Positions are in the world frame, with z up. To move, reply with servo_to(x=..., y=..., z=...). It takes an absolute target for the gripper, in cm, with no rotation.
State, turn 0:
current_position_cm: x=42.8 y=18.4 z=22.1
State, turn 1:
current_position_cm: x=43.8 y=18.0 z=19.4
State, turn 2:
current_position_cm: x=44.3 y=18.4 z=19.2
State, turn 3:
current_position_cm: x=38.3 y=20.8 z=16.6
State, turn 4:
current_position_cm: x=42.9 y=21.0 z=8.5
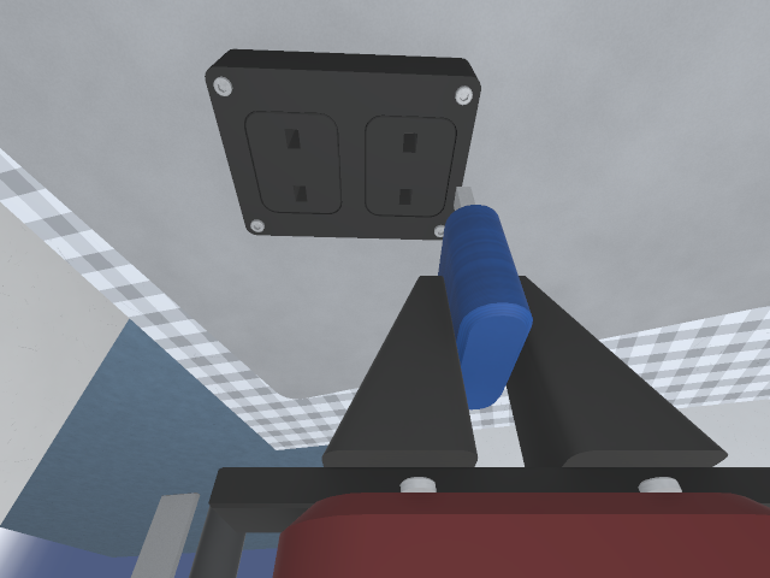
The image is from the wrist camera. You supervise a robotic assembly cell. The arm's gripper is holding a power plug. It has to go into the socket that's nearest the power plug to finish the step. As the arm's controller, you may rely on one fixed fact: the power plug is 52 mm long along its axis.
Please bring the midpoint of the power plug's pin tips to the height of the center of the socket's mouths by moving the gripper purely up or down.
servo_to(x=42.9, y=21.0, z=4.9)
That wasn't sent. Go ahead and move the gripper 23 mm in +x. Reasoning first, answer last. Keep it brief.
Now at x=42.9 y=21.0 z=8.5
Move by x=2.3 y=0.0 z=0.0
x: 42.9 + 2.3 = 45.2
y: 21.0 + 0.0 = 21.0
z: 8.5 + 0.0 = 8.5
=> servo_to(x=45.2, y=21.0, z=8.5)
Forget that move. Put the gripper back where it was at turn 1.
servo_to(x=43.8, y=18.0, z=19.4)
